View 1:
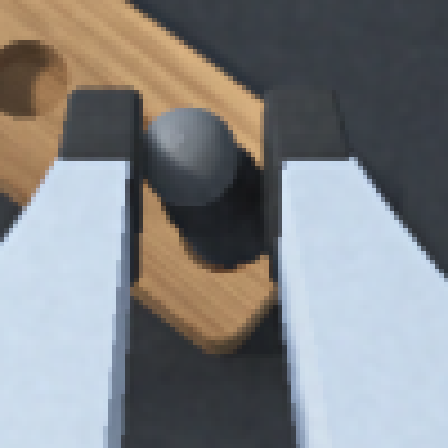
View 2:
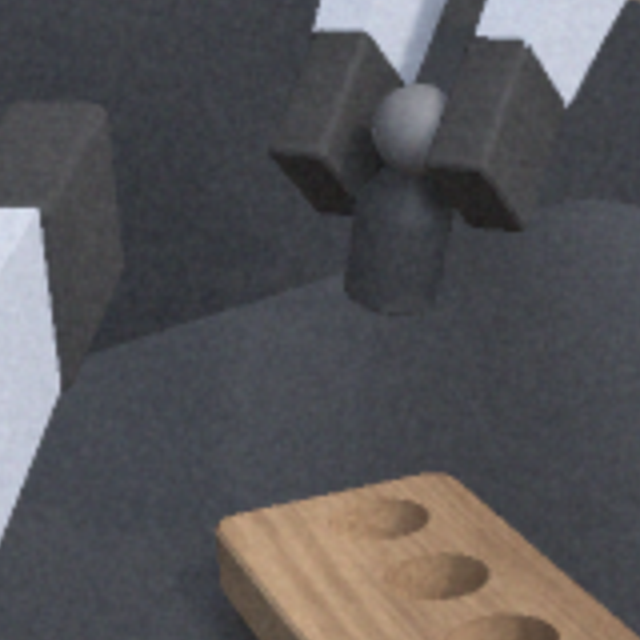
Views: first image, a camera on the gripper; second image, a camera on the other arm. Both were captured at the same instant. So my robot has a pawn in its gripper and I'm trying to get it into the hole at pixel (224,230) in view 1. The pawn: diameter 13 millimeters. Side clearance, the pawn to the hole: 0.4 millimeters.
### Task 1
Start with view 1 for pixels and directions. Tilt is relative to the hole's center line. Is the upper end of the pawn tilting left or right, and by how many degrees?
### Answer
Left, 15 degrees
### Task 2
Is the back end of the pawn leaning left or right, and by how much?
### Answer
Left, 15°
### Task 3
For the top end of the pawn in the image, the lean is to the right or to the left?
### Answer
left
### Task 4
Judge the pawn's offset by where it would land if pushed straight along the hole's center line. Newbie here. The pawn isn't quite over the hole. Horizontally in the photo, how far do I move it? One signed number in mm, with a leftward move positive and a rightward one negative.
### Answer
+1 mm
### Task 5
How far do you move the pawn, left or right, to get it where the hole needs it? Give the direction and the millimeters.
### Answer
1 mm left
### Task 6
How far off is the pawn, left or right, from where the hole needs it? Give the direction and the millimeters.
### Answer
1 mm right
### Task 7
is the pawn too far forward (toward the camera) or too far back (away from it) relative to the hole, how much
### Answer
too far forward, 8 mm
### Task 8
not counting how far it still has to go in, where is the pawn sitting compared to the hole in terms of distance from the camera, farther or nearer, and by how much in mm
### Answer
nearer, 8 mm
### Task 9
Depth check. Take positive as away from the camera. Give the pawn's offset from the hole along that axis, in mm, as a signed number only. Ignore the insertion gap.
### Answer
-8
